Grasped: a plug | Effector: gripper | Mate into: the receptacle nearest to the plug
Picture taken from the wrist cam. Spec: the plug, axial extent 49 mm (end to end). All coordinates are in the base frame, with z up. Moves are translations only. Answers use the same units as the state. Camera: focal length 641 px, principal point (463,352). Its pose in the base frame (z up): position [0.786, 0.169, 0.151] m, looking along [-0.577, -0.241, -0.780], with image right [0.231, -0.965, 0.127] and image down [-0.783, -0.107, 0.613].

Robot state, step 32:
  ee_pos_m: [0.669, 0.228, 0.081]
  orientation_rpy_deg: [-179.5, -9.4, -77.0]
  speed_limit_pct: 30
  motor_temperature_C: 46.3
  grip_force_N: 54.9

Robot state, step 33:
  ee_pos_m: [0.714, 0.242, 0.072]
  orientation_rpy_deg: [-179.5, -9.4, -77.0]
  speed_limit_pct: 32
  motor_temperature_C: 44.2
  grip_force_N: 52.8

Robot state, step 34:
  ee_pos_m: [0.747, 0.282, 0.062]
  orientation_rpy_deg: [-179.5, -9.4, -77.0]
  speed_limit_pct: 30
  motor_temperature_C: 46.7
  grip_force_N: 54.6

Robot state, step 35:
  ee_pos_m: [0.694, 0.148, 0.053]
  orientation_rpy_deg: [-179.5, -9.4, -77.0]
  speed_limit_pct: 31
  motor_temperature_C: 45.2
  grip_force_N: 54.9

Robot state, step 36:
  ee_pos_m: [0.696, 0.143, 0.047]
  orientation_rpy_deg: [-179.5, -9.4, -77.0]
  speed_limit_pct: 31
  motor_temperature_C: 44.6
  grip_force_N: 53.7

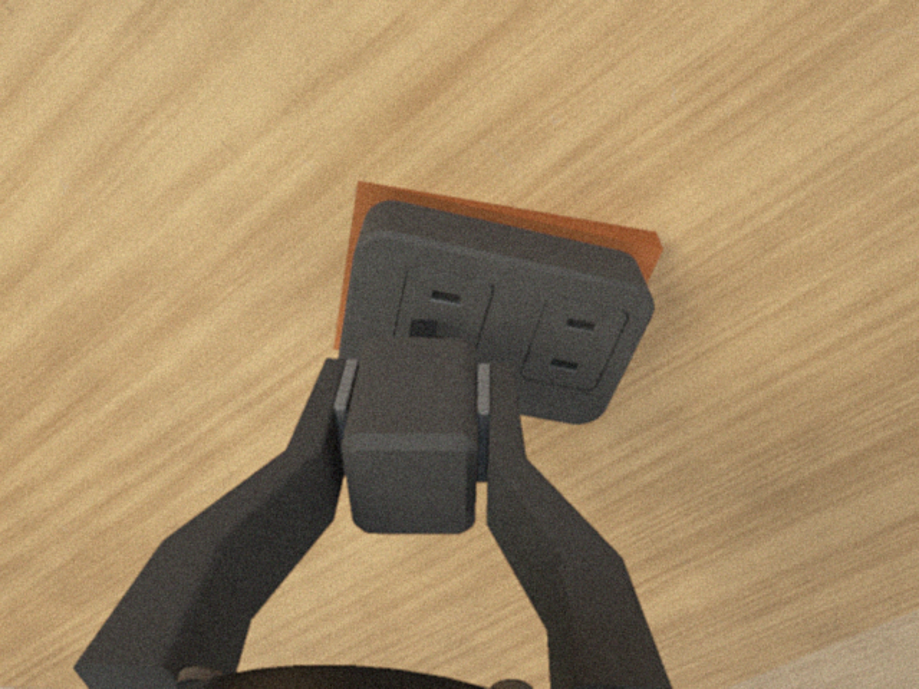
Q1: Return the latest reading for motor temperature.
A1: 44.6 C
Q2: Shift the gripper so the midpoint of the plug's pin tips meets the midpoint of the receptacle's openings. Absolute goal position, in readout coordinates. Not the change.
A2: [0.702, 0.140, 0.045]
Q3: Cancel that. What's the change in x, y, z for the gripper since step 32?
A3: [0.027, -0.085, -0.034]
